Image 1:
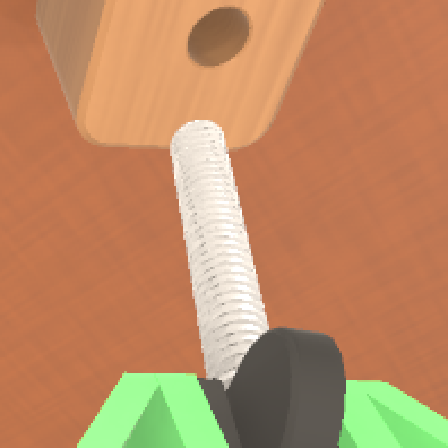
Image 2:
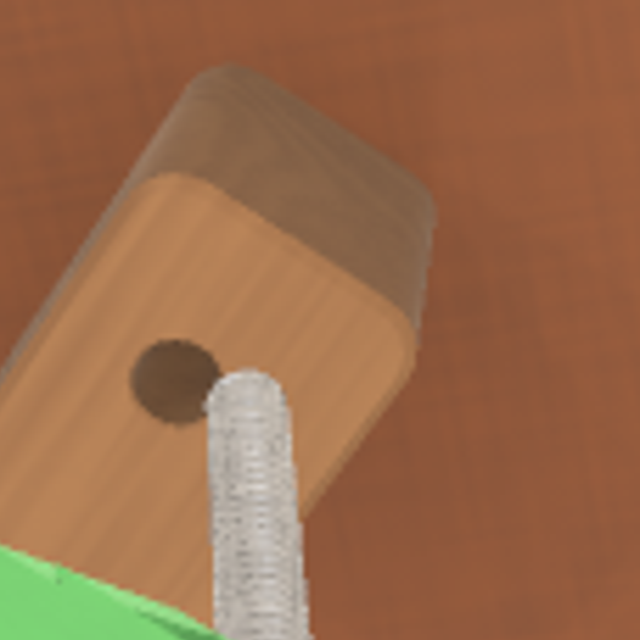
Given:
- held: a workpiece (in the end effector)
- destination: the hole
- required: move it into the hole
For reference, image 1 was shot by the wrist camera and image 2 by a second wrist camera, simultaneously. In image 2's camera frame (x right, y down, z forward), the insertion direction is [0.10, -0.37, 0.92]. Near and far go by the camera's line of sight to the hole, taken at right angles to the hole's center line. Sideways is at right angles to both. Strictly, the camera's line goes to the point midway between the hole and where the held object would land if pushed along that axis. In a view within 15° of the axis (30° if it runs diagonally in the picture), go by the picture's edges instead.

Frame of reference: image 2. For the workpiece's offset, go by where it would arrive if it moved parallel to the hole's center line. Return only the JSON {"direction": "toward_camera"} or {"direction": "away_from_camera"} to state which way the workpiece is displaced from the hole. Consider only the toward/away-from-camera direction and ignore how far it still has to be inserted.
{"direction": "toward_camera"}
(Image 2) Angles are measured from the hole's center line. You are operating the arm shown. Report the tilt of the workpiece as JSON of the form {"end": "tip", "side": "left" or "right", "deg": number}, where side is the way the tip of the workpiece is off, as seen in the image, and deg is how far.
{"end": "tip", "side": "left", "deg": 9}
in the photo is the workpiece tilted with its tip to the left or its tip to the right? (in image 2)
left
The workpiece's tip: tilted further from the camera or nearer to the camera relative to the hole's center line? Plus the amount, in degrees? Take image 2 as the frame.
2° nearer
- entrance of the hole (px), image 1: [219, 38]
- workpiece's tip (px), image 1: [196, 141]
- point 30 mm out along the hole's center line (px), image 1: [358, 242]
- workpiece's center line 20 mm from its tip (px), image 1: [225, 287]
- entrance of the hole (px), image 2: [176, 384]
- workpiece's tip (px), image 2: [246, 403]
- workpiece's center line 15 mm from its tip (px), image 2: [257, 559]
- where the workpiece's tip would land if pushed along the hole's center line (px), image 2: [265, 343]
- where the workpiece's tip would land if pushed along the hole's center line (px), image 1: [169, 92]
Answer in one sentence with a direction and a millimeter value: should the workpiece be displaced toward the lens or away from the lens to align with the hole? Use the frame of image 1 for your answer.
It should be displaced 1.6 mm toward the lens.
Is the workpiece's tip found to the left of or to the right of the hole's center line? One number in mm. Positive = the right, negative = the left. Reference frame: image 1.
-5.1
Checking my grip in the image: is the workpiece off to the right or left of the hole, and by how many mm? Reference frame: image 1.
Left, 5.1 mm
